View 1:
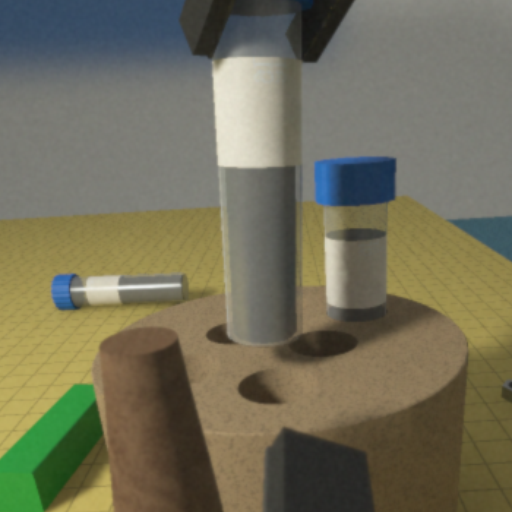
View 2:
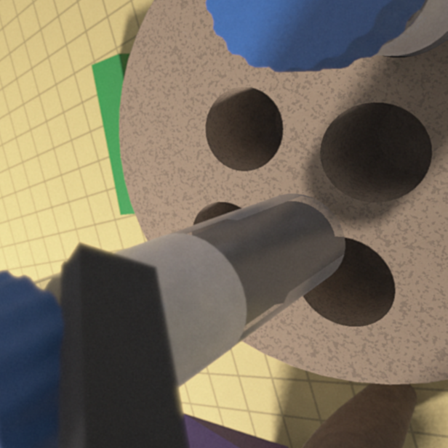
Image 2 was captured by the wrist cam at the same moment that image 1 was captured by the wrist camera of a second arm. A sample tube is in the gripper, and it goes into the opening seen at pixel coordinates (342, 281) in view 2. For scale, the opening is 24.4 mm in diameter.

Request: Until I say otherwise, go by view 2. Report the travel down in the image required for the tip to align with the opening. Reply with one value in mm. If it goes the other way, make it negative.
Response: 12.3
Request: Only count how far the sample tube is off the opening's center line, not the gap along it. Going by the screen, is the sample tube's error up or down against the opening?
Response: The error is up on the screen.
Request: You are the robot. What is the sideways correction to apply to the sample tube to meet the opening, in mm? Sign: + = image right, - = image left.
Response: +8.9 mm
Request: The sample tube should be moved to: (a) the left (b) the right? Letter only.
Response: b
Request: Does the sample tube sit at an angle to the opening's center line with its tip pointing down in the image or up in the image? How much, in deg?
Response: 2° down
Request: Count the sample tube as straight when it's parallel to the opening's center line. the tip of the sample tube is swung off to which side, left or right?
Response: left
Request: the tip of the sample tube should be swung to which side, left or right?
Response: right
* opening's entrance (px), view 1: x=278, y=385
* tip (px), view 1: x=265, y=335
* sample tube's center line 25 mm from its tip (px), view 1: x=262, y=257
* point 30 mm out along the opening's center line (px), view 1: x=271, y=288
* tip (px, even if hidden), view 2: x=296, y=238
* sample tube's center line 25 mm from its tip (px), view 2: x=251, y=261
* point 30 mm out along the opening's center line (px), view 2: x=292, y=320
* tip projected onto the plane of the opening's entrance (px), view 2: x=313, y=229
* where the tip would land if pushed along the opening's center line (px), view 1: x=267, y=365
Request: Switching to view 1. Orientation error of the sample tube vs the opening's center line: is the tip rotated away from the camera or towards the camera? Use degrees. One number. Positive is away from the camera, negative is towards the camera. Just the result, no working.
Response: -1
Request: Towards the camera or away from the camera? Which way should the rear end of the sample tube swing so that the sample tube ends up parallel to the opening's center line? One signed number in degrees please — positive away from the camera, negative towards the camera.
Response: -1
